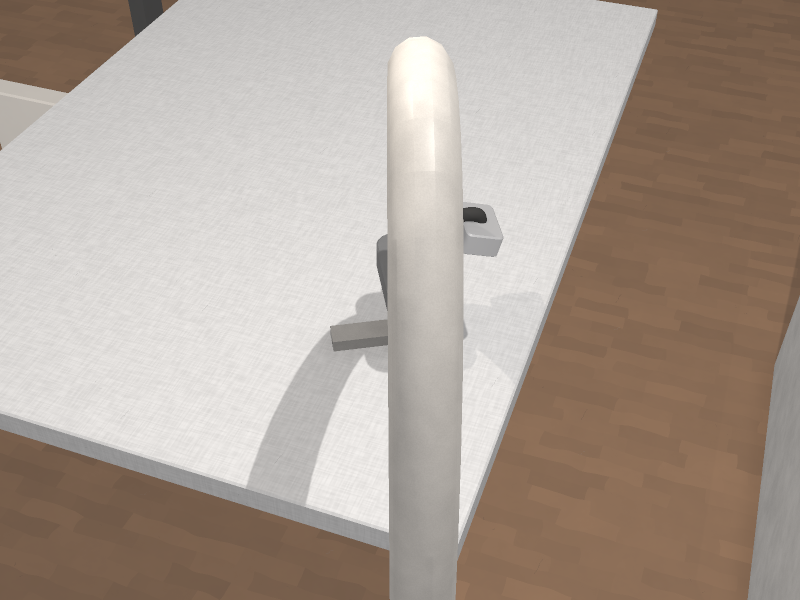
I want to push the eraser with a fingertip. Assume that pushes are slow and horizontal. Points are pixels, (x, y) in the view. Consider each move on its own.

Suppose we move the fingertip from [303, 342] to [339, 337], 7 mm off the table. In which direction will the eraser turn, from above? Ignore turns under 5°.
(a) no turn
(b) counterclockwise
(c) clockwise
a

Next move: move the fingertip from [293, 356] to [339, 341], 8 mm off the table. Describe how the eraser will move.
It slides along with almost no turn.

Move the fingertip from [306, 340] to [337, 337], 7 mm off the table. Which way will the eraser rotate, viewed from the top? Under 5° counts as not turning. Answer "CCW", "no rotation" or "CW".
no rotation
